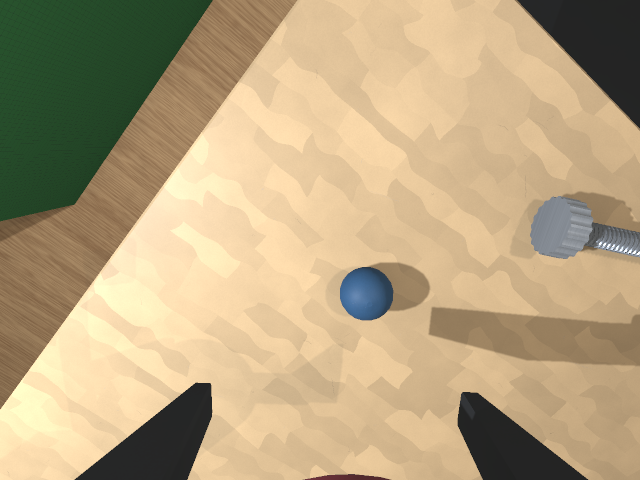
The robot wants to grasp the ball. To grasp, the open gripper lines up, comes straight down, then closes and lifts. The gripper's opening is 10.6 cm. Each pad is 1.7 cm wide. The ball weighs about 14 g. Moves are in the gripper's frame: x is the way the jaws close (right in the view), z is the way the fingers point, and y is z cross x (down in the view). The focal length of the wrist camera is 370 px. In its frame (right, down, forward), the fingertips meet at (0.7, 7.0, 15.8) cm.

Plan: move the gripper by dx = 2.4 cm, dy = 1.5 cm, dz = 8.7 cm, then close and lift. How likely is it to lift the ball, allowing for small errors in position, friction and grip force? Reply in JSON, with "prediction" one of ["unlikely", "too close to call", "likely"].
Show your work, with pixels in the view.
Open fingertips: (285, 333) and (444, 339)
Their height above the table: 2.6 cm
Way in: clear.
Between the pads: nothing. They close 0.3 cm to the side of it.
Answer: {"prediction": "unlikely"}

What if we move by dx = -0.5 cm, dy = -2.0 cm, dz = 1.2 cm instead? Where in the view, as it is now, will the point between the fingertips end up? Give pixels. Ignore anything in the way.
(324, 345)

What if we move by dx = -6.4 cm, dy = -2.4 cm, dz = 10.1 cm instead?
(237, 270)

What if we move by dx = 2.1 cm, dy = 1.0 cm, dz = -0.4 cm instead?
(385, 432)

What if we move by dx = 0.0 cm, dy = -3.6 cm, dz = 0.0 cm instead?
(339, 326)

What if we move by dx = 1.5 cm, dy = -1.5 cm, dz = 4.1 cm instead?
(361, 327)

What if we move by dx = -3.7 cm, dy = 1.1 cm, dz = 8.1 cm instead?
(273, 331)

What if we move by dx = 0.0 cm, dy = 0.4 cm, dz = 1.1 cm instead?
(334, 394)
